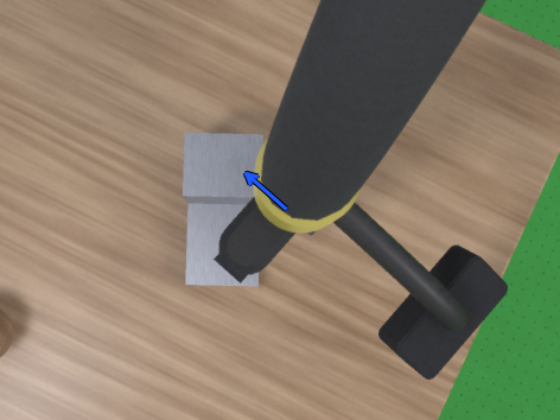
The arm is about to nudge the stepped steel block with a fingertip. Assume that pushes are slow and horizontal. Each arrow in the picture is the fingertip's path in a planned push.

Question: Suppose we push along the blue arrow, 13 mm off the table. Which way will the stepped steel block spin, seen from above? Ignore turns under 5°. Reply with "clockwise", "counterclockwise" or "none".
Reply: counterclockwise
